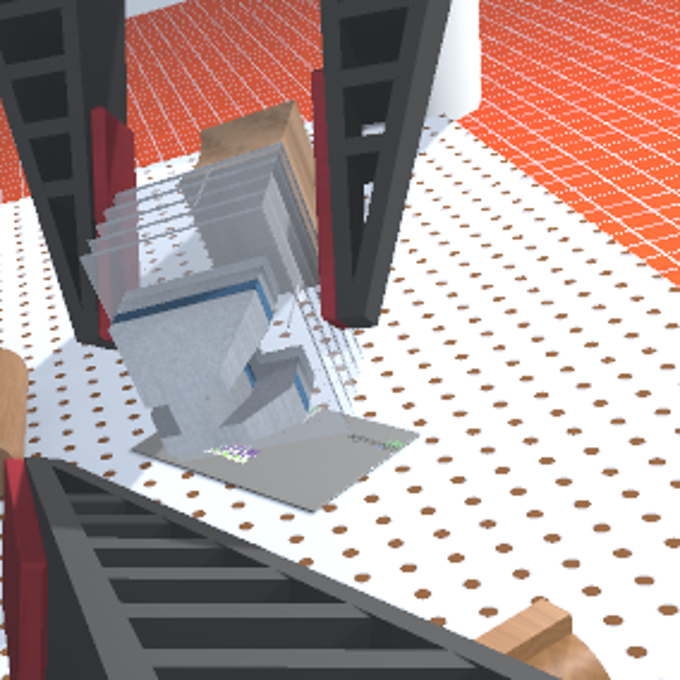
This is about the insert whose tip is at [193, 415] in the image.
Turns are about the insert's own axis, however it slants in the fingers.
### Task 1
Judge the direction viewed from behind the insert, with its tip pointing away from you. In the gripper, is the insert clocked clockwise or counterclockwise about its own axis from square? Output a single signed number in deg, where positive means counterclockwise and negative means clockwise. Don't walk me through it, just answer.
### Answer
-11
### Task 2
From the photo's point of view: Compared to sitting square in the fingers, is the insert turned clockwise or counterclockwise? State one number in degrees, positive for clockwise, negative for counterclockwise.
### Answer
-11
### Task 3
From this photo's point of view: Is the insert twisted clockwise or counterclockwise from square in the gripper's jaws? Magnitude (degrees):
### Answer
Counterclockwise, 11°
